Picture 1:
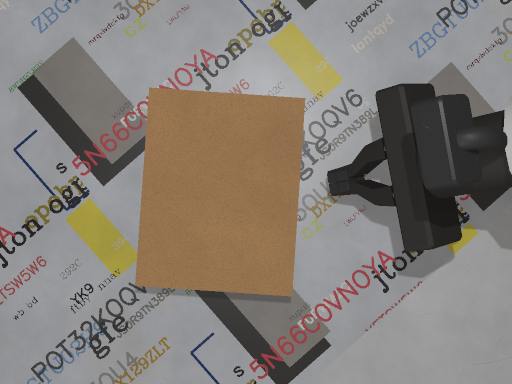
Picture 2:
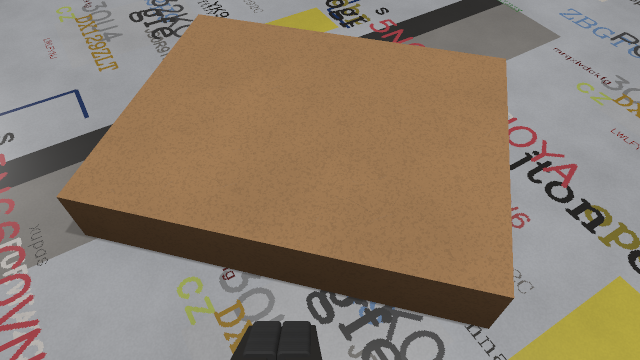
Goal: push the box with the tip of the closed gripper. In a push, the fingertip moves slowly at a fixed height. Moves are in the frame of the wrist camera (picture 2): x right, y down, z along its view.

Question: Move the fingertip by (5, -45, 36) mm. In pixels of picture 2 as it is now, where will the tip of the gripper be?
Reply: (304, 201)

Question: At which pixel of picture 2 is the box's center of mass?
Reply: (313, 139)

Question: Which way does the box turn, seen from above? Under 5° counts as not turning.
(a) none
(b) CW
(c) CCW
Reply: a
